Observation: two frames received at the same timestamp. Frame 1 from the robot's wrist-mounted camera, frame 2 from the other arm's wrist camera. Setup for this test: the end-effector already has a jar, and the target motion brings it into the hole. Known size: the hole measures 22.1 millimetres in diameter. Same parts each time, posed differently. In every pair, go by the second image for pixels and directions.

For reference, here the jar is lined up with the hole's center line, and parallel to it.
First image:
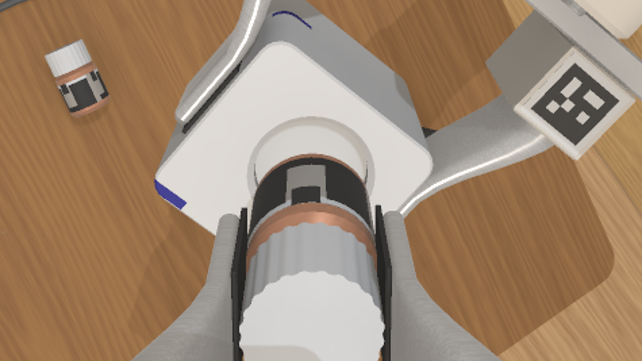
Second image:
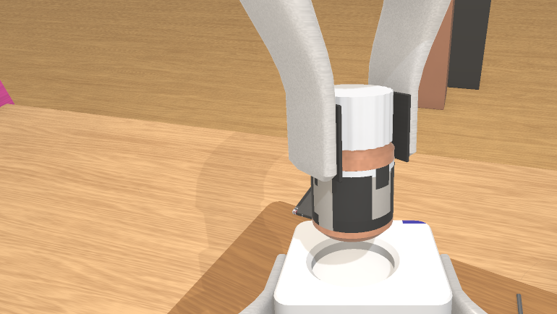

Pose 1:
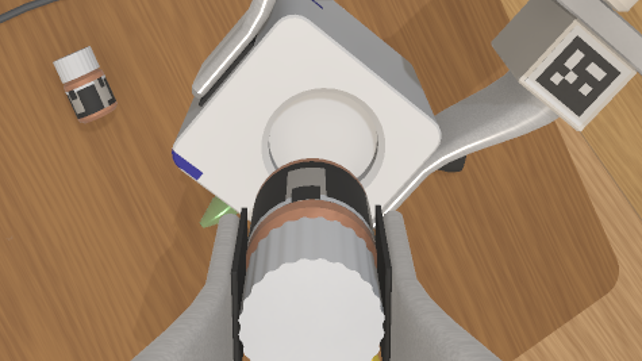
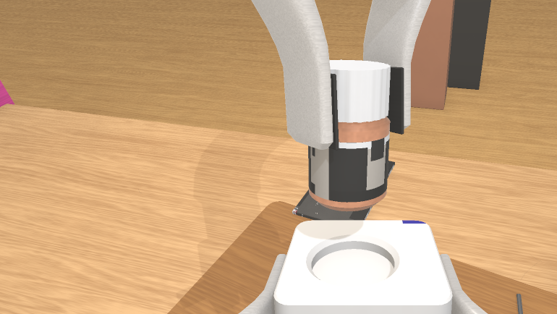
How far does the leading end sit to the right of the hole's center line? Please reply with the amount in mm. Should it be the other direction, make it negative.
-1.3
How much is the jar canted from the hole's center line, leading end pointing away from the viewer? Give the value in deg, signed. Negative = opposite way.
1.9
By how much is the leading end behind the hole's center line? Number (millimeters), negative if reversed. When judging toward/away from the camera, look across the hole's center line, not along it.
5.6
